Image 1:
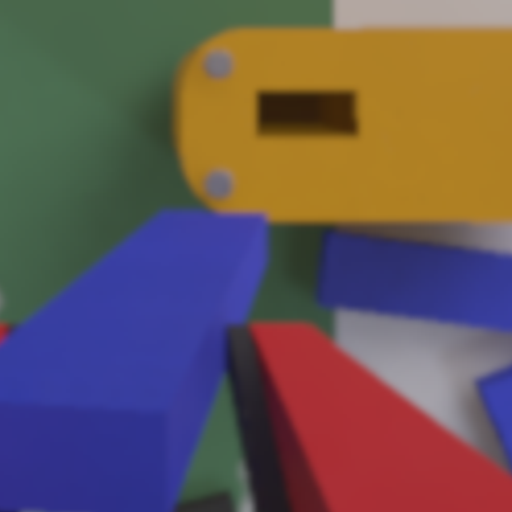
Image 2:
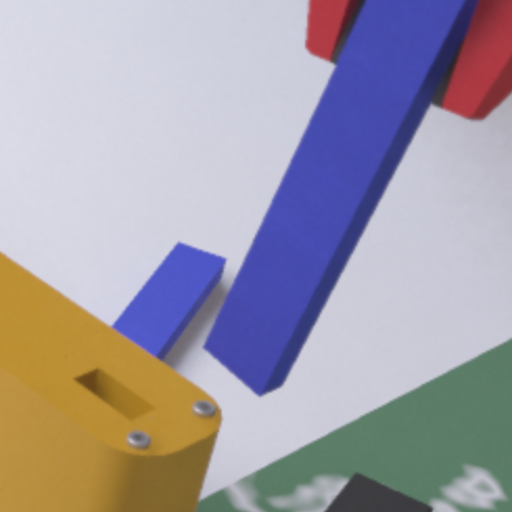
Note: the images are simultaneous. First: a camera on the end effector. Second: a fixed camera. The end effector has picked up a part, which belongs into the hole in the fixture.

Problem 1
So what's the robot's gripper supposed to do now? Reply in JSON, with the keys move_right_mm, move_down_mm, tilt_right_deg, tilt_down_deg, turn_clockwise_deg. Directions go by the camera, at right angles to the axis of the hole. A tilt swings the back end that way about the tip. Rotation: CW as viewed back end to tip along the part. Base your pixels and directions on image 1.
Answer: {"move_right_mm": 14.3, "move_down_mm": -17.1, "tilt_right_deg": 9, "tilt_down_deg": 0, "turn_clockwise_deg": 0}
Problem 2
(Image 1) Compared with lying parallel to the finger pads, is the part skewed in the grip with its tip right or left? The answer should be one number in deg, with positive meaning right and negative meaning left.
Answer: 12
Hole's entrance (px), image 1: (306, 113)
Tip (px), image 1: (214, 235)
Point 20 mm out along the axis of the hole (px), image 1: (327, 119)
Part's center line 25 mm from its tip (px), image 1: (192, 264)
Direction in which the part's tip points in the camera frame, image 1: [0.22, 0.03, 0.98]
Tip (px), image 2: (242, 366)
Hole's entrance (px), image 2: (114, 393)
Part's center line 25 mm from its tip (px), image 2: (293, 264)
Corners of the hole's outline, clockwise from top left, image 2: (72, 378), (98, 367), (156, 408), (130, 420)
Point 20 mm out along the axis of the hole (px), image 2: (135, 305)
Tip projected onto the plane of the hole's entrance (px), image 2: (231, 404)
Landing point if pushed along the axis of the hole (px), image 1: (211, 227)
